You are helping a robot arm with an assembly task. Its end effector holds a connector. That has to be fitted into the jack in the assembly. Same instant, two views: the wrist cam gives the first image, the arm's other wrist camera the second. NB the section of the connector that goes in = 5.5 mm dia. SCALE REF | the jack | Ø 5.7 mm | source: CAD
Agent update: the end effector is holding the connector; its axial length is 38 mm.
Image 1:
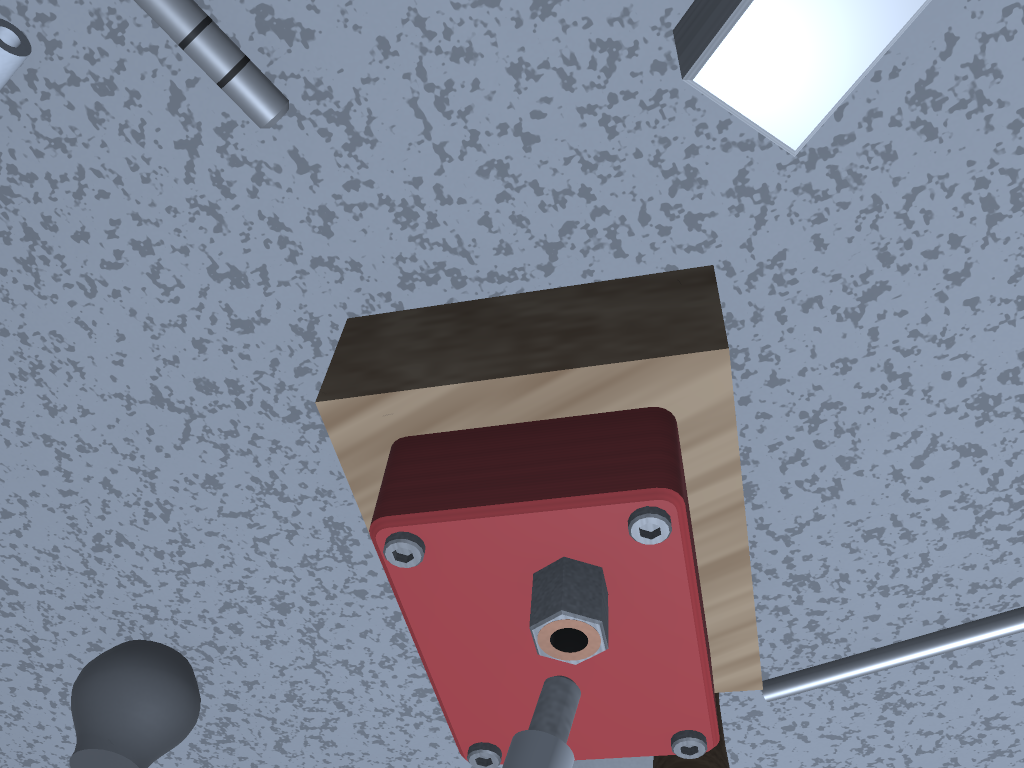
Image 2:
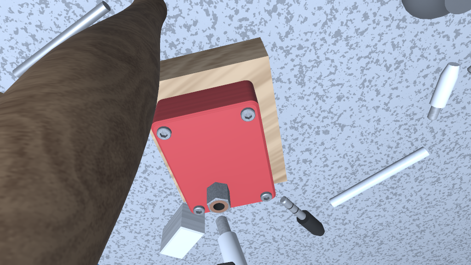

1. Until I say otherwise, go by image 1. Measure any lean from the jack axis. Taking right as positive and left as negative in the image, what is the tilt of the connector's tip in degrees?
13°

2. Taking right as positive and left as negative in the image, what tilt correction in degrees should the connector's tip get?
-13°
